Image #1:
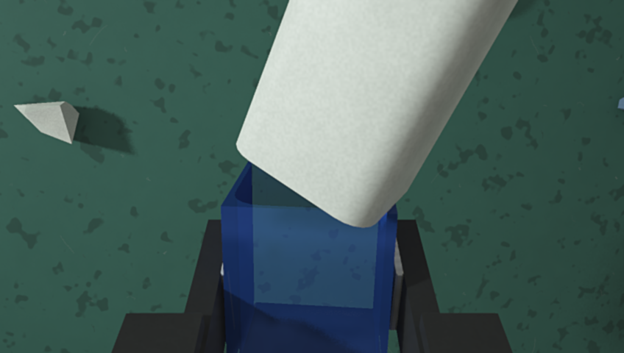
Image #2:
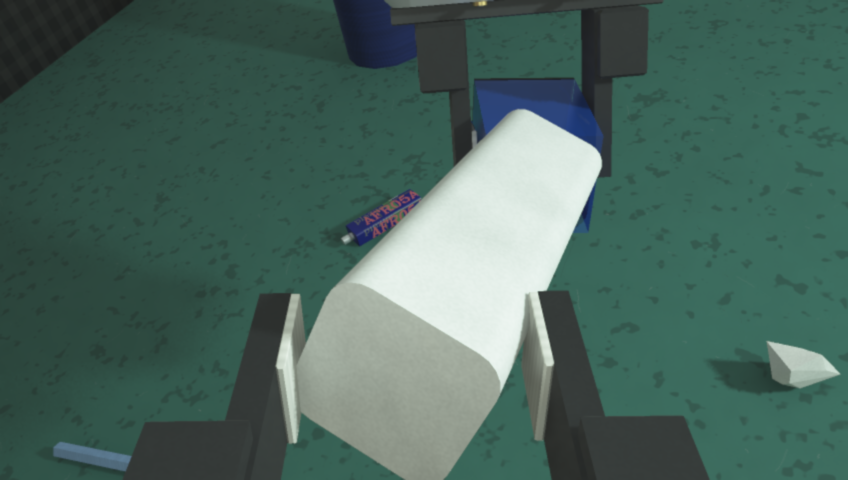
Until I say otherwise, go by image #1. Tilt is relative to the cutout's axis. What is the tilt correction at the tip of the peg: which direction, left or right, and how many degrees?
Right, 21.2°

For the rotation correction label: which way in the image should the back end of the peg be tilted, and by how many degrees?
Left, 21.2°

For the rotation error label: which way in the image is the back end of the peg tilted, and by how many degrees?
Right, 21.2°

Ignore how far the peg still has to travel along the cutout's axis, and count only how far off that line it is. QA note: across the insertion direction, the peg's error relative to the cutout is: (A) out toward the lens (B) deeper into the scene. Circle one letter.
A

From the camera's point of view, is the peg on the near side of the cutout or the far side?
The near side.

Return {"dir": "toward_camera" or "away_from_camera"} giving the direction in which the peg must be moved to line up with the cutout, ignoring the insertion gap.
{"dir": "away_from_camera"}

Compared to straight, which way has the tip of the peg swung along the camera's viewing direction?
Away from the camera

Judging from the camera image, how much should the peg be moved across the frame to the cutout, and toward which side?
3.2 mm toward the left

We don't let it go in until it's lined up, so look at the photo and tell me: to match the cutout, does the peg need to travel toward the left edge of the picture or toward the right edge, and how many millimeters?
Toward the left edge, 3.2 mm

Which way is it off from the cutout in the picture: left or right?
Right

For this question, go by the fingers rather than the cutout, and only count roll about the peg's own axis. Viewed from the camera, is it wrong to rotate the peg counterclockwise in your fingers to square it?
No

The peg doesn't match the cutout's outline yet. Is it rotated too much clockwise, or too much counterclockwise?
It's rotated too much clockwise.

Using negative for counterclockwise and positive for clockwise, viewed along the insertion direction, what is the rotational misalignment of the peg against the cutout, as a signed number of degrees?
+22.6°
